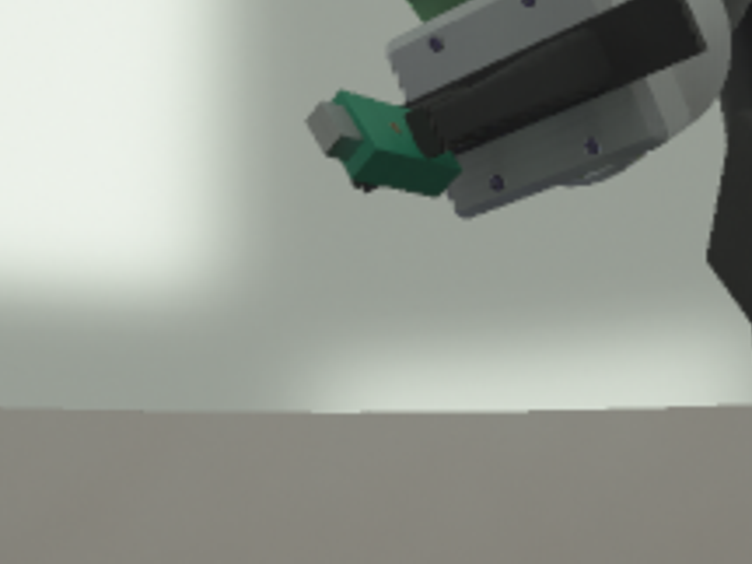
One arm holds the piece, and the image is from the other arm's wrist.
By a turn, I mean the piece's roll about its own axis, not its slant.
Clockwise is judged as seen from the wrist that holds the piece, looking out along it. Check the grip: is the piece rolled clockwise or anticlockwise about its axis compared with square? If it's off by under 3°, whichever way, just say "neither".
Clockwise
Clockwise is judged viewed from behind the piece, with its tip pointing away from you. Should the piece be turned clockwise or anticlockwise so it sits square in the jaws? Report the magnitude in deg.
Anticlockwise, 26.3°
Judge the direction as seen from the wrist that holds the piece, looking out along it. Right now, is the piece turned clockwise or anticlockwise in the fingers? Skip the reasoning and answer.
Clockwise
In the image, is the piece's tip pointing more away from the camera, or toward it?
Toward
